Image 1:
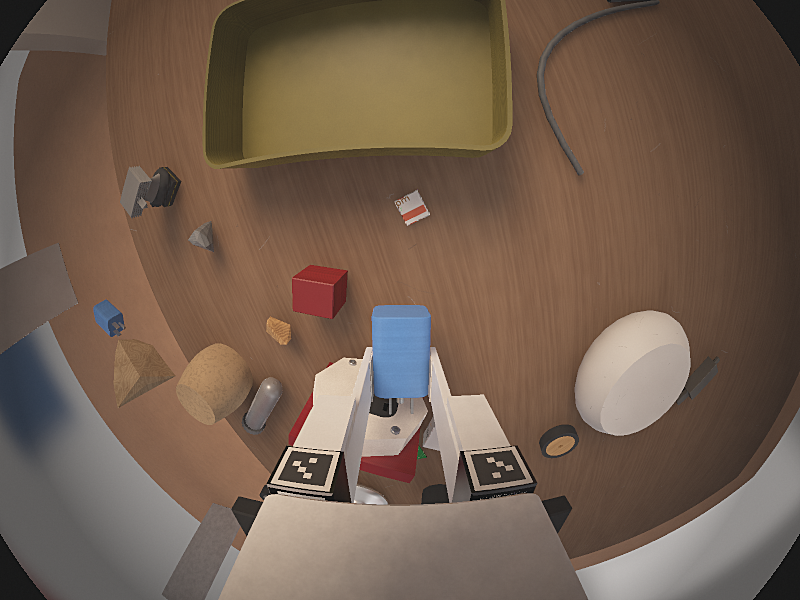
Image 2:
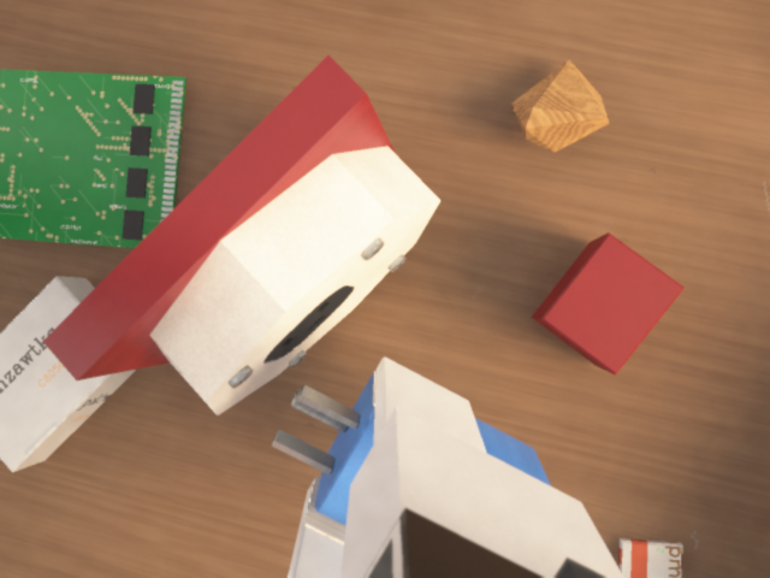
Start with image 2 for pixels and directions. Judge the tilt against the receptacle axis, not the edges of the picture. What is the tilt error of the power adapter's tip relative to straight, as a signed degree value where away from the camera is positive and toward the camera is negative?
-8°
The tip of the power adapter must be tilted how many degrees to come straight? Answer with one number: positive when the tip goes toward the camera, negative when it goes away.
-8°
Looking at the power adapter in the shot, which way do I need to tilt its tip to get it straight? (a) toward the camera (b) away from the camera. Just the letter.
b
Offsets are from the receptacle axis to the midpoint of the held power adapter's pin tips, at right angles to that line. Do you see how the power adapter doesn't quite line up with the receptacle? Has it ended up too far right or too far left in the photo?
It's ended up too far left.
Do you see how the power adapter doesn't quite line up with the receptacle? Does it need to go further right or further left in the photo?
It needs to go further right.
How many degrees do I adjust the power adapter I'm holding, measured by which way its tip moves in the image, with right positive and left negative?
20°
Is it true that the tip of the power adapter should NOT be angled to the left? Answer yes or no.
yes
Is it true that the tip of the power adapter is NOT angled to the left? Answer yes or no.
no
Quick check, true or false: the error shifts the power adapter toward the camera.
True
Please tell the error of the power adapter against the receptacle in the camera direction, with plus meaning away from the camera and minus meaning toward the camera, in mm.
-10.5 mm
